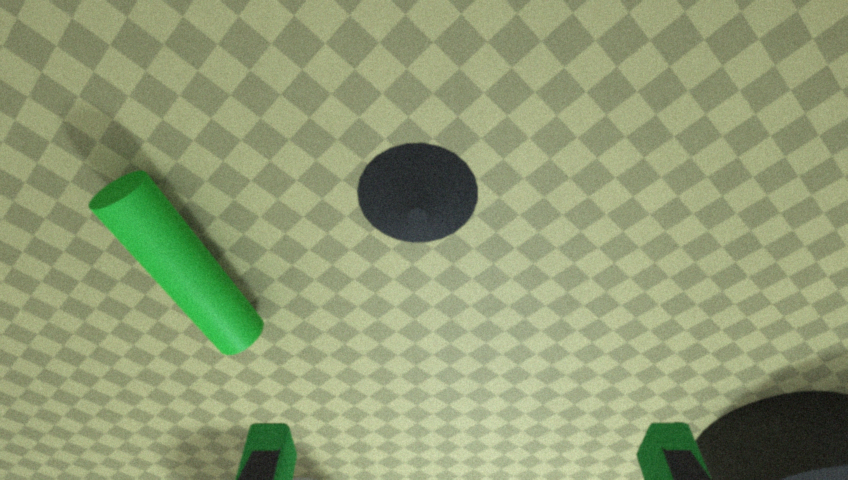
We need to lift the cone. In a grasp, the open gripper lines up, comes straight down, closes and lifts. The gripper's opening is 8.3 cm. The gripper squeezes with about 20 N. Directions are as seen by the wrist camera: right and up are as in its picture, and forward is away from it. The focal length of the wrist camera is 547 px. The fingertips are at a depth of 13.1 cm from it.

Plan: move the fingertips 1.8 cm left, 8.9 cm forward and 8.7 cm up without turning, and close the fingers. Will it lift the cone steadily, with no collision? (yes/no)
no
